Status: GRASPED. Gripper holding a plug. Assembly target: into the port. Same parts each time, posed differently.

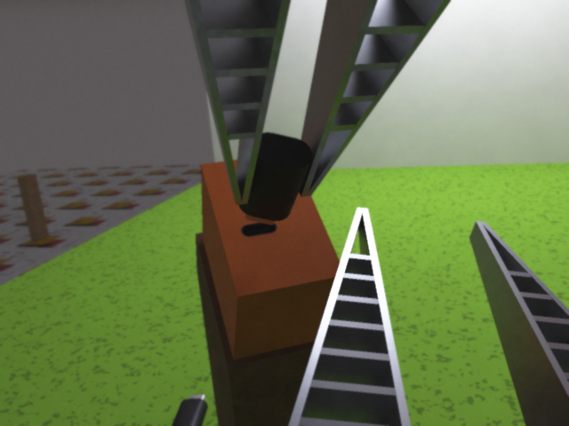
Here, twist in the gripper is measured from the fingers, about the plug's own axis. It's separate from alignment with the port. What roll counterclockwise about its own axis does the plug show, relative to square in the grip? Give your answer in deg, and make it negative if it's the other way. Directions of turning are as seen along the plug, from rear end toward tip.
-22

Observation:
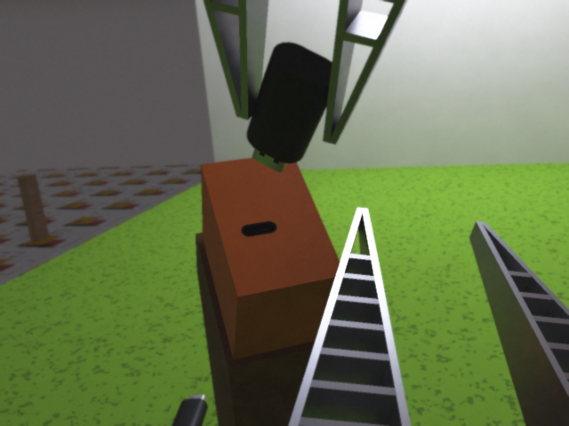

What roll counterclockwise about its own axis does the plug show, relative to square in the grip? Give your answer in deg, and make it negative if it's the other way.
-1

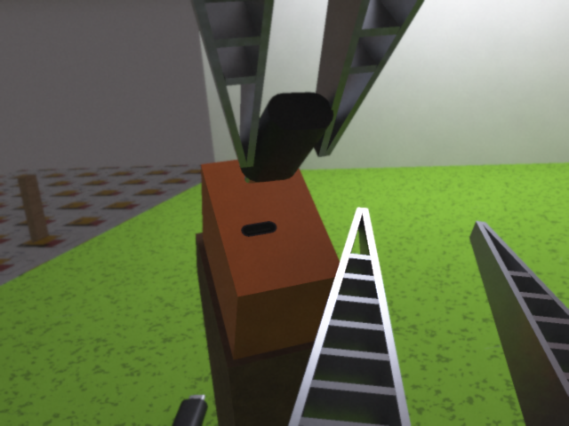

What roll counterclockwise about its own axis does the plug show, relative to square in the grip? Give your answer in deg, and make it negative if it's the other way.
-1

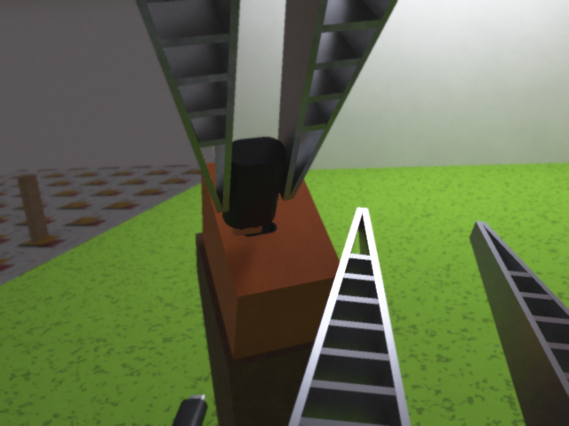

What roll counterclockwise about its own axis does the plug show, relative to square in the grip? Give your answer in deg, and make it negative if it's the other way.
-4

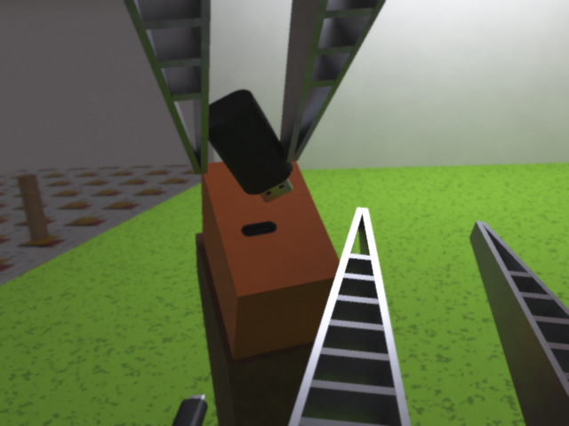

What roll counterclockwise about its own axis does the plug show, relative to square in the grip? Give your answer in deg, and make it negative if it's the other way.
-1

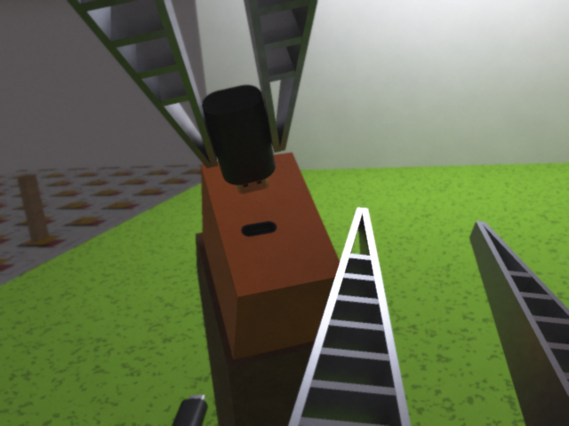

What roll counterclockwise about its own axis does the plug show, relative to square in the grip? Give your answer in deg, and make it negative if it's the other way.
0
